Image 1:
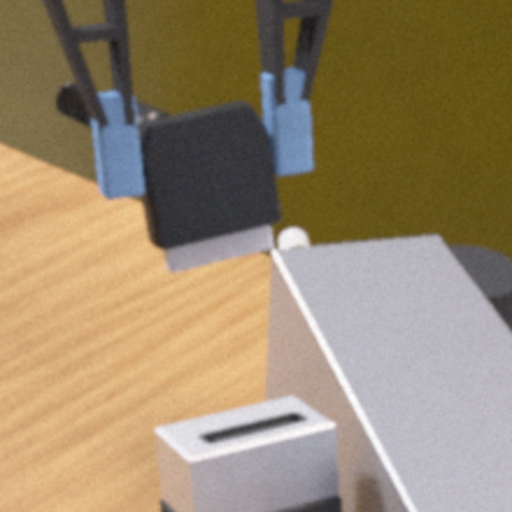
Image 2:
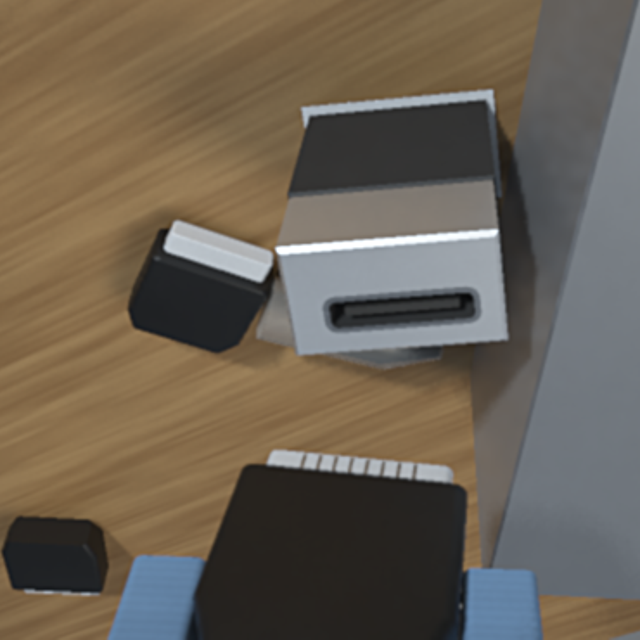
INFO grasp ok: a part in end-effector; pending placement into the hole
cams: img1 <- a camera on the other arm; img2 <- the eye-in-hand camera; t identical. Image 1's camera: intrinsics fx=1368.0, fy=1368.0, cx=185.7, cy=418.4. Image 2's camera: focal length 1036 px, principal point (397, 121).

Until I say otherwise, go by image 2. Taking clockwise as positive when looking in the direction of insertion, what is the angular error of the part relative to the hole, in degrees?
7°

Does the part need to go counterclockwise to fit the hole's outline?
Yes

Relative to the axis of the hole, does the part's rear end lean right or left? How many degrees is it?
5 deg left

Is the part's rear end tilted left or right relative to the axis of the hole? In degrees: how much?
5 deg left

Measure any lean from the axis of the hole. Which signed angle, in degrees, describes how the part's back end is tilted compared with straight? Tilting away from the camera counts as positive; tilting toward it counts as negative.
-2°

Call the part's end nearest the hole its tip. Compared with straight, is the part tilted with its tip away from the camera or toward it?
It's tilted with its tip away from the camera.

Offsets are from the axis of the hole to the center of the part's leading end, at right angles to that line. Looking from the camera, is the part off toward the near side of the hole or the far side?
Near side
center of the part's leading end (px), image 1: (220, 258)
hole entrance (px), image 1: (253, 427)
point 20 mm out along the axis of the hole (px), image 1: (247, 349)
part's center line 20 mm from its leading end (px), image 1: (205, 173)
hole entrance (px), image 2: (401, 310)
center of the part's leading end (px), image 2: (360, 472)
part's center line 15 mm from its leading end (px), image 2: (342, 554)
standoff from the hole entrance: 42 mm
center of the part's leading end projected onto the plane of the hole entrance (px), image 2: (377, 298)
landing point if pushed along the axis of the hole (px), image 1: (233, 427)
